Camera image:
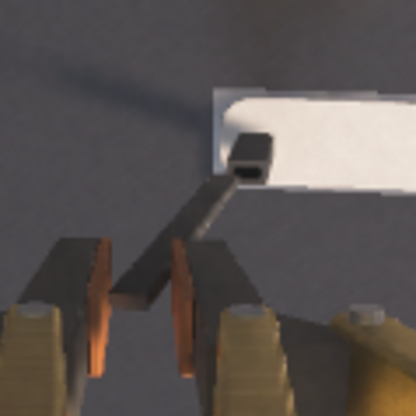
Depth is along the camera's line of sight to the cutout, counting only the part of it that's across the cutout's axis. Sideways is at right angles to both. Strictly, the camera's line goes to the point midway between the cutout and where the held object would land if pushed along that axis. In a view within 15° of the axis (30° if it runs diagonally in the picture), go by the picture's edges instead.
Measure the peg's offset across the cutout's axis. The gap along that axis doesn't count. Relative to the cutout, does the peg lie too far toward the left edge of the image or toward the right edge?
It lies too far toward the left edge.

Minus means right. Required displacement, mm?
-4.7 mm

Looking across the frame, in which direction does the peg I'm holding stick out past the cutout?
To the left.

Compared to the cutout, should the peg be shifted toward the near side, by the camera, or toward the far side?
Toward the near side, 1.8 mm.

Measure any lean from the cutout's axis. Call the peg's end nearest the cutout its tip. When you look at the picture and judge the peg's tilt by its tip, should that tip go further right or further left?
The tip should go further left.

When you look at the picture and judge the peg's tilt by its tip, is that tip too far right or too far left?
The tip is too far right.

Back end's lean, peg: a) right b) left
b
